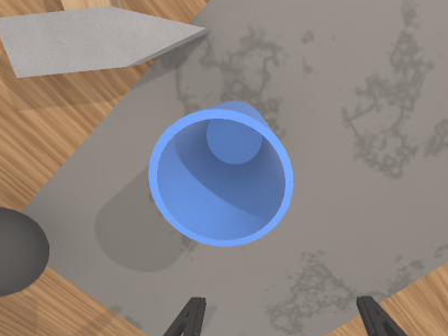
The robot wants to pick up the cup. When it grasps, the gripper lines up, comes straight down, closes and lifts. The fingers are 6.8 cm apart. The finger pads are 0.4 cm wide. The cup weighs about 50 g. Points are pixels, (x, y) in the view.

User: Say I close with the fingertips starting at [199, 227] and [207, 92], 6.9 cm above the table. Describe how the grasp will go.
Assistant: It's held firmly, and lifts cleanly.
